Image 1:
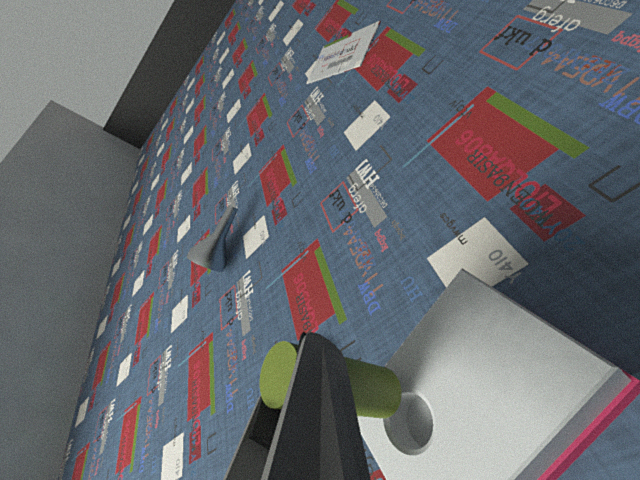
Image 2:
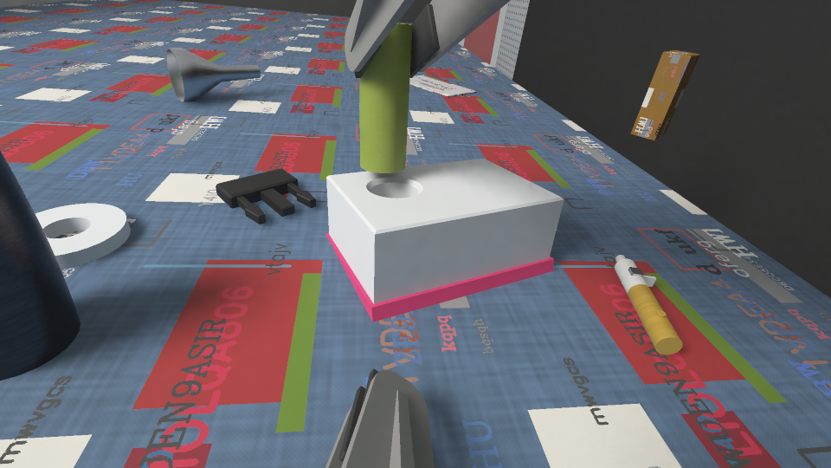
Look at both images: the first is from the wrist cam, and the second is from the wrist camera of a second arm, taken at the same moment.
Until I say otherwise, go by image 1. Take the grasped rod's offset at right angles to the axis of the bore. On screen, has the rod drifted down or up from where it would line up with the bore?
Up
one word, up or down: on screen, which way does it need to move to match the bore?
down
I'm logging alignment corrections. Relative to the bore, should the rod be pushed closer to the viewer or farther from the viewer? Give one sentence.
It should be pushed closer to the viewer.
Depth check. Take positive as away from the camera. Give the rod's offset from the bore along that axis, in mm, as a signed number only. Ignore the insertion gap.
+9.8
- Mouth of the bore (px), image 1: (407, 419)
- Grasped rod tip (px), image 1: (381, 391)
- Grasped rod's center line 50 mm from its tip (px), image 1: (296, 376)
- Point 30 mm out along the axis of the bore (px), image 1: (362, 414)
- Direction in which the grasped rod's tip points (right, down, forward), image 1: [0.71, 0.40, 0.58]
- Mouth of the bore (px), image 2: (394, 186)
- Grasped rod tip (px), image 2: (382, 165)
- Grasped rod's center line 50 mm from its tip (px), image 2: (385, 45)
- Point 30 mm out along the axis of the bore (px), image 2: (397, 117)
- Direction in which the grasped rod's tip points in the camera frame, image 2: [-0.05, 0.89, 0.46]
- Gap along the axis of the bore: 5.4 mm
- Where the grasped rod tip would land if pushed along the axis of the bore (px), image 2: (382, 176)
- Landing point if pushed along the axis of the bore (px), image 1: (388, 392)
